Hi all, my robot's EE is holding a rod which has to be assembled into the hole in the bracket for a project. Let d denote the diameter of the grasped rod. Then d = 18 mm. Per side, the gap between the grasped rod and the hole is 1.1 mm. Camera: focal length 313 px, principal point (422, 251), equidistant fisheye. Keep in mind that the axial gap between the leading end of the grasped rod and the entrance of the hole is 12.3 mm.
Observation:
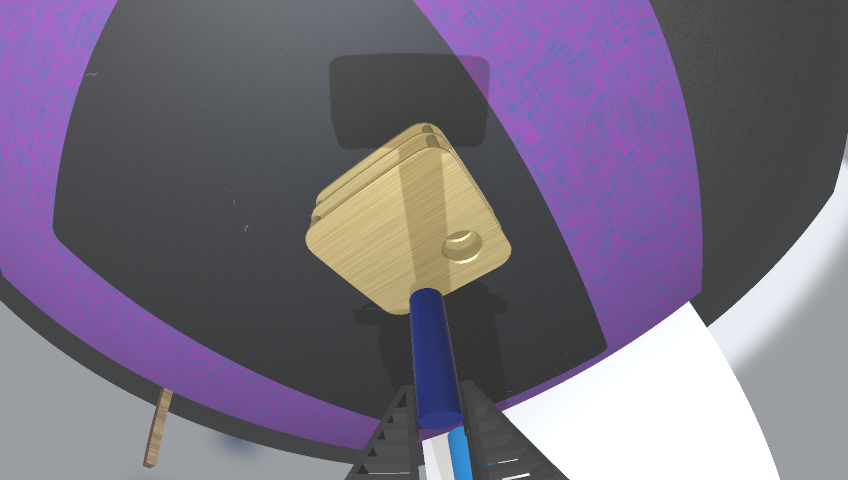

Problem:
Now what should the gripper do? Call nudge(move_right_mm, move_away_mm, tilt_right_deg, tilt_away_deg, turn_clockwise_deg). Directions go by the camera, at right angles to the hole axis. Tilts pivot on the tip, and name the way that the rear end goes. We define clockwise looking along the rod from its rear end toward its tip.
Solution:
nudge(24.6, -19.4, 1, 6, 0)
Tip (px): (426, 300)
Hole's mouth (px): (462, 247)
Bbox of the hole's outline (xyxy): [443, 231, 481, 262]
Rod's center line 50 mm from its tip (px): (436, 383)
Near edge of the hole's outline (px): (460, 232)
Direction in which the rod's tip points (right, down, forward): [-0.08, -0.58, 0.81]
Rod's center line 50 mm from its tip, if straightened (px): (440, 387)
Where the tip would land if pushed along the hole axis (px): (423, 283)
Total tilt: 6°
